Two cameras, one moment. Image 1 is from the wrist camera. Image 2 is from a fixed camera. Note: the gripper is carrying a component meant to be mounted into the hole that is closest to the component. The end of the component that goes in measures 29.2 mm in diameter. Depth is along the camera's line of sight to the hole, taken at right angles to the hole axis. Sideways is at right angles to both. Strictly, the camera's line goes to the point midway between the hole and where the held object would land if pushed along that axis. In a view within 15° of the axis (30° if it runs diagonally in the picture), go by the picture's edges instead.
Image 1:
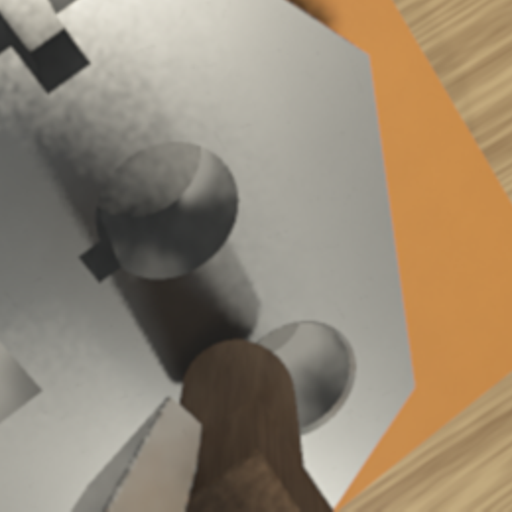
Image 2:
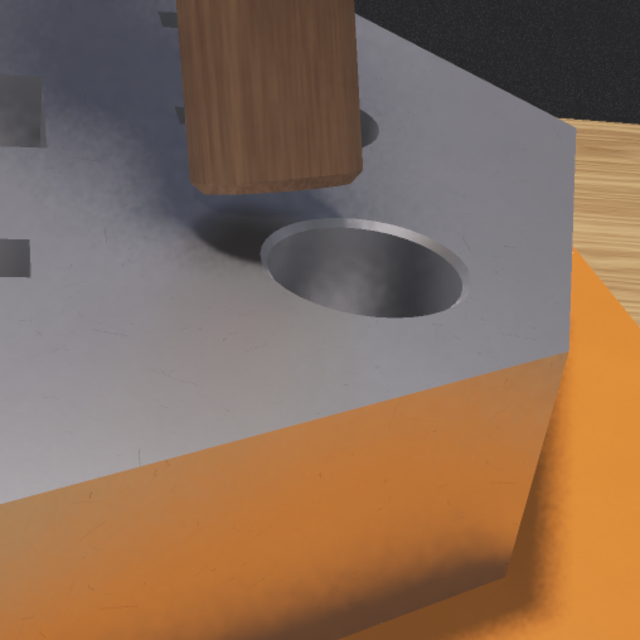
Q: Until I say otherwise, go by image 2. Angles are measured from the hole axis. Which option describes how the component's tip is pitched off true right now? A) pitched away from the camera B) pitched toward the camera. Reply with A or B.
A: B

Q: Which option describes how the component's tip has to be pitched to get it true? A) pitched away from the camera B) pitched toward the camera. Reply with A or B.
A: A

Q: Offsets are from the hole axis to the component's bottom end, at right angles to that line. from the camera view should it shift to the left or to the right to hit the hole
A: to the right

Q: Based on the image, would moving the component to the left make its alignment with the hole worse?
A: Yes

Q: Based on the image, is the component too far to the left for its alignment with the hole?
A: Yes

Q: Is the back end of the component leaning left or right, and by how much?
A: Left, 12°

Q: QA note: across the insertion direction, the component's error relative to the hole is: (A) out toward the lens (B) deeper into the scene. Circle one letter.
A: B

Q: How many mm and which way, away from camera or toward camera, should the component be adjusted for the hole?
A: 9.2 mm toward the camera.

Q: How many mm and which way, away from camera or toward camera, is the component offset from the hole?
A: 9.2 mm away from the camera.
